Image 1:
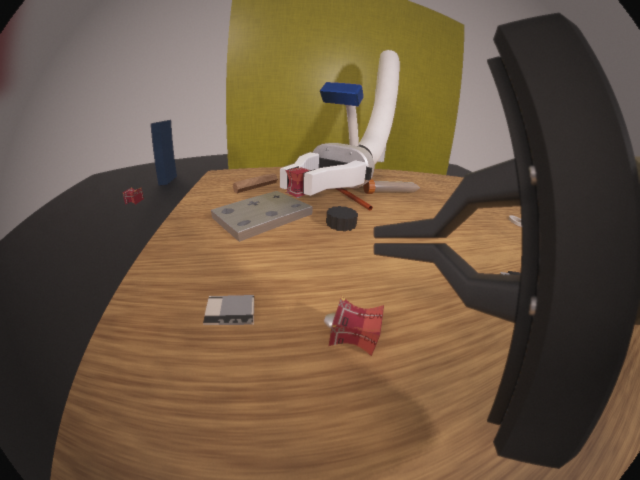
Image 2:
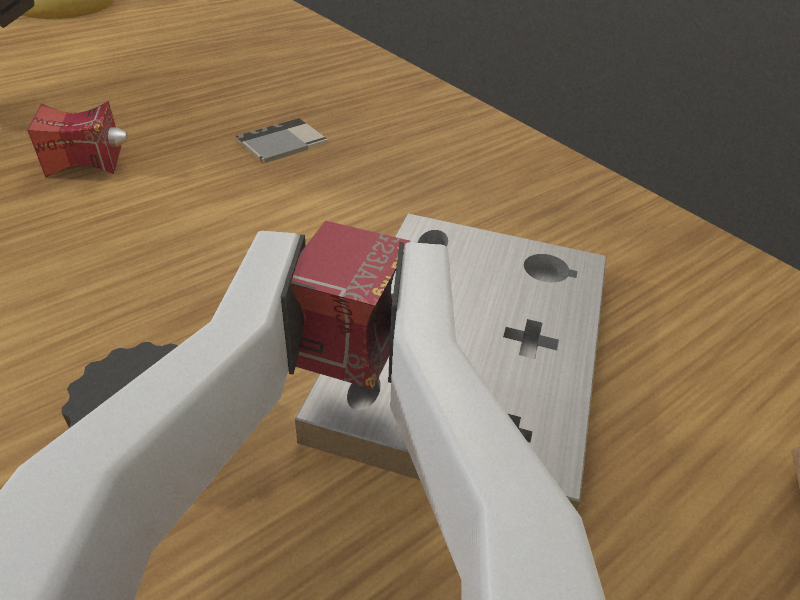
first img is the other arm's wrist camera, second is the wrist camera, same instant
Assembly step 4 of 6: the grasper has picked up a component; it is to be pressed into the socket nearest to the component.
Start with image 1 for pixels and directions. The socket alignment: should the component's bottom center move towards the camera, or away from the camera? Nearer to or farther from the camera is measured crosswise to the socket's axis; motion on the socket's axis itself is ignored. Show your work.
Image 1: bottom at (298,197), socket at (296,205)
Image 2: bottom at (349,359), socket at (364,390)
Let g be the gap along the axis, d the offset away from image 1's camera, and s the offset to the right in image 1
s ≈ 2.8 mm
In image 1 it looks 9.0 mm out along the axis: 0.92 g + 0.39 d = 9.0
In image 2 it looks 7.4 mm out along the axis: 0.64 g - 0.66 d - 0.39 s = 7.4
Solving: g = 10.8 mm, d = -2.4 mm
Answer: Away
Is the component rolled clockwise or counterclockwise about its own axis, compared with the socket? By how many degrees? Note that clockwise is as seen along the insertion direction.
Clockwise, 1°
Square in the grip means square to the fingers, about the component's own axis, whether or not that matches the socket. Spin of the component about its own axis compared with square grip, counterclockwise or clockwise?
Clockwise
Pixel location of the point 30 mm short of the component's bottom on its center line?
(299,171)
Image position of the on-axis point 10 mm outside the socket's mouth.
(296,197)
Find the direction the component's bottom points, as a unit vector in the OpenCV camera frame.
[-0.06, 0.85, 0.52]
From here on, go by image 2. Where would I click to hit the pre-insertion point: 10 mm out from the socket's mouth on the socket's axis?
(364,364)
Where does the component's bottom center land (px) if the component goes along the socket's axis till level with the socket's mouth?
(349,388)
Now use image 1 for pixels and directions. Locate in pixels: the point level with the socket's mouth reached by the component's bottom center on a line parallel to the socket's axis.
(298,206)
